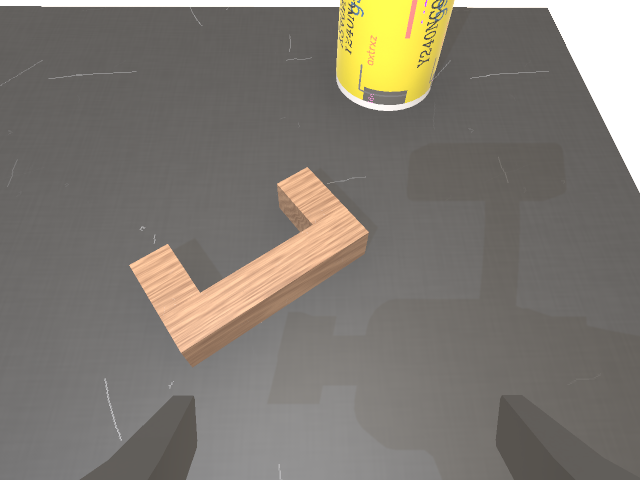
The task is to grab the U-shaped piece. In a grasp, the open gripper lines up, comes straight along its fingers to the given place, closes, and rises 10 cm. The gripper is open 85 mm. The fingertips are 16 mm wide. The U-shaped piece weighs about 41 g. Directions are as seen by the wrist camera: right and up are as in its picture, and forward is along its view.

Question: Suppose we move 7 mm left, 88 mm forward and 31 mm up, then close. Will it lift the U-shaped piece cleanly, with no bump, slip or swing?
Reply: No.
